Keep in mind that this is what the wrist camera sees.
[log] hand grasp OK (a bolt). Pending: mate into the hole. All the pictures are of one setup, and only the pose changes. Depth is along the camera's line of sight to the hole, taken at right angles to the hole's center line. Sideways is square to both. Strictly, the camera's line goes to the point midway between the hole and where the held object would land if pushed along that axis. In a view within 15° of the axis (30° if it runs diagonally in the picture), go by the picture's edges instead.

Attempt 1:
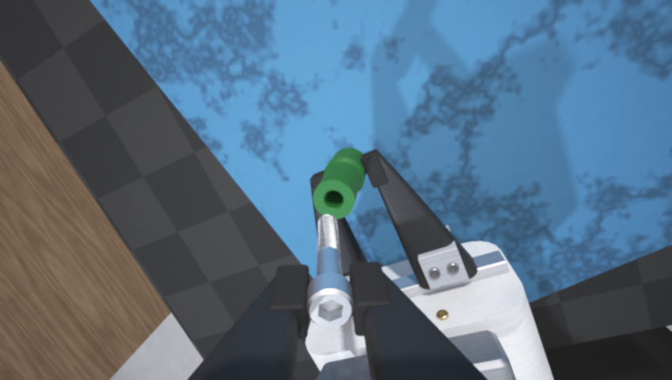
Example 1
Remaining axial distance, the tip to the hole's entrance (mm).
12.5 mm

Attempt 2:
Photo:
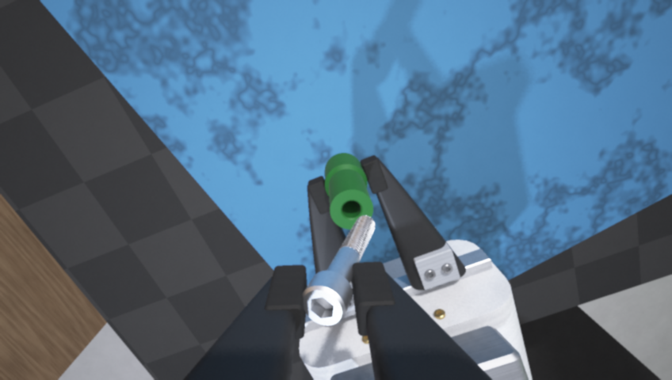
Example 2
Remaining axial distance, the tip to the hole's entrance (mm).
9.5 mm

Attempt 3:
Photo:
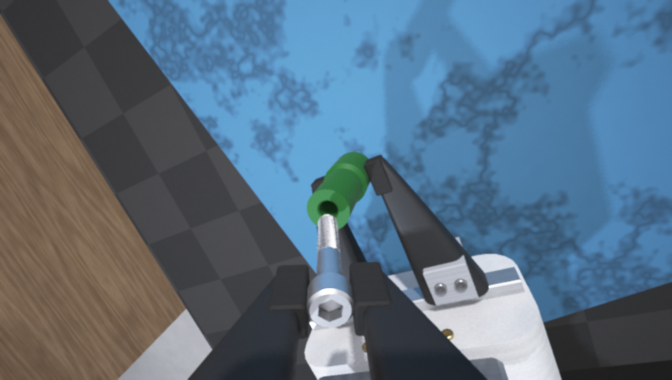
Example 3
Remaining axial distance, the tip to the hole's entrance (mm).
5.2 mm
